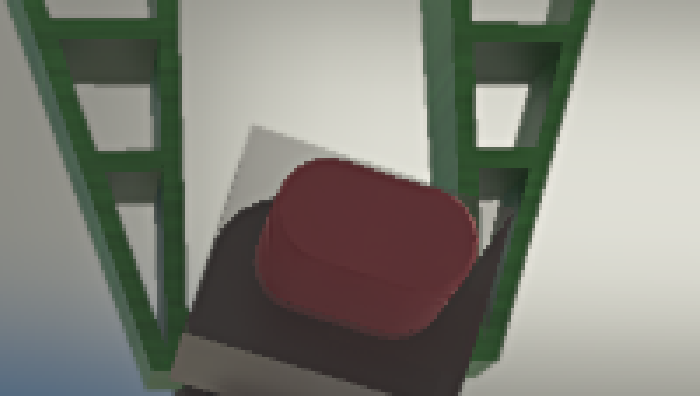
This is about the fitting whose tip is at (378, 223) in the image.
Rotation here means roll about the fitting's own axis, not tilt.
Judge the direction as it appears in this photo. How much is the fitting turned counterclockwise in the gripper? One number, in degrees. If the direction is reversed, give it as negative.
-19
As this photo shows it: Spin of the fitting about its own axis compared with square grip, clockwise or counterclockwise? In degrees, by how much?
Clockwise, 19 degrees
